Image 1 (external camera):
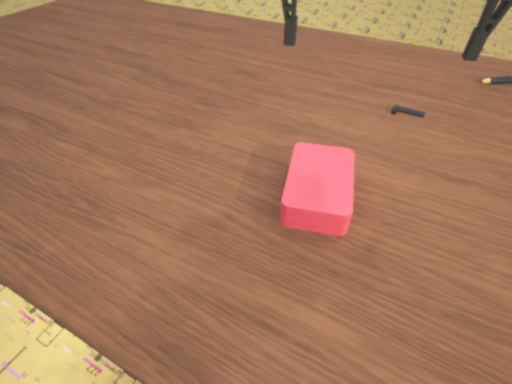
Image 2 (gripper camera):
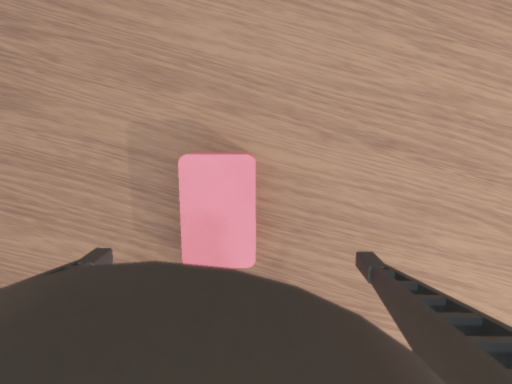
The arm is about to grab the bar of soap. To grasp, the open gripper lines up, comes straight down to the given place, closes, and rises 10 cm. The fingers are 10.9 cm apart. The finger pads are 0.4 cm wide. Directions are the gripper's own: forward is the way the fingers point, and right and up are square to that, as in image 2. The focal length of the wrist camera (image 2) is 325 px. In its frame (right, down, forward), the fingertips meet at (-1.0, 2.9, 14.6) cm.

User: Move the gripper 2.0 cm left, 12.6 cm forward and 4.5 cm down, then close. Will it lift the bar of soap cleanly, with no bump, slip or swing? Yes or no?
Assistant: Yes

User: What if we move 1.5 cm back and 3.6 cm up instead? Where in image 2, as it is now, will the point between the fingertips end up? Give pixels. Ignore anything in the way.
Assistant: (231, 182)

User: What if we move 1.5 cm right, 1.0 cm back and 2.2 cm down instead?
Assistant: (267, 314)

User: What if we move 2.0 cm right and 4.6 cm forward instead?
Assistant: (274, 229)

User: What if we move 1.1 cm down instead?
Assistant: (234, 280)
